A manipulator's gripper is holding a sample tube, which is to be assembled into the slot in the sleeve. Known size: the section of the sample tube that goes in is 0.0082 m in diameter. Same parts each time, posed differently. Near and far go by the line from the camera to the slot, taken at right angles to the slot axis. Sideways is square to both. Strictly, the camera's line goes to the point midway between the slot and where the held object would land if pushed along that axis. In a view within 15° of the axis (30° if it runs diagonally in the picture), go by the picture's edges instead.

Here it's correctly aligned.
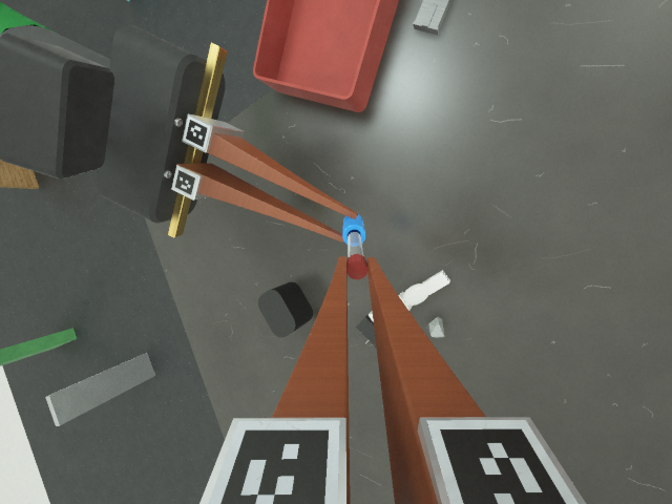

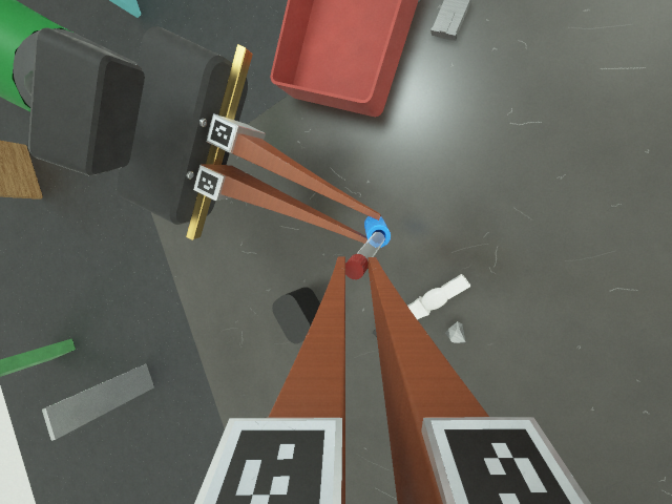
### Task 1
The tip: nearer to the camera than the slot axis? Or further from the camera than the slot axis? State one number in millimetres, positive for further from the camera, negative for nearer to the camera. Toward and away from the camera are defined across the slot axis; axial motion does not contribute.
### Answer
-0.1
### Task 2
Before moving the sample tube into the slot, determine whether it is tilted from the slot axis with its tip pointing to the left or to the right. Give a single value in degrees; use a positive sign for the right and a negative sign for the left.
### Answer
21
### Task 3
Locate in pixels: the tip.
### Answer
[378, 237]

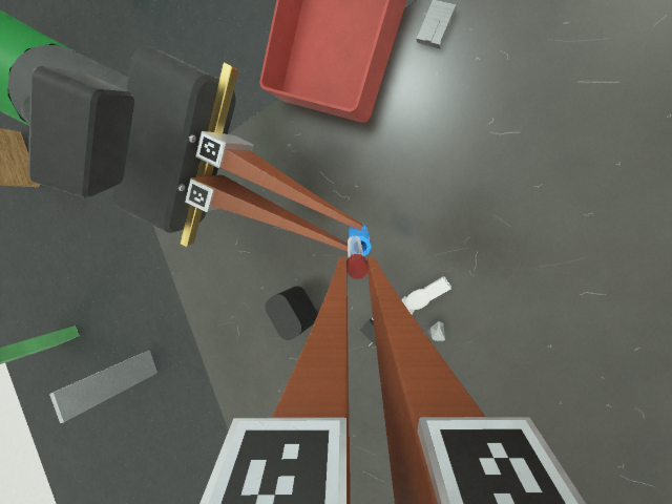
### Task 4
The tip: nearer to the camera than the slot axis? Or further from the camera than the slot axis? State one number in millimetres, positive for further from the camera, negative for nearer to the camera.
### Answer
-7.6
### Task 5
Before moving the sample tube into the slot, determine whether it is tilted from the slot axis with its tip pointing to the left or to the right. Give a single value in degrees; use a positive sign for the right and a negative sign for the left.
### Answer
-1
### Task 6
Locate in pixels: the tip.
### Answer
[354, 241]
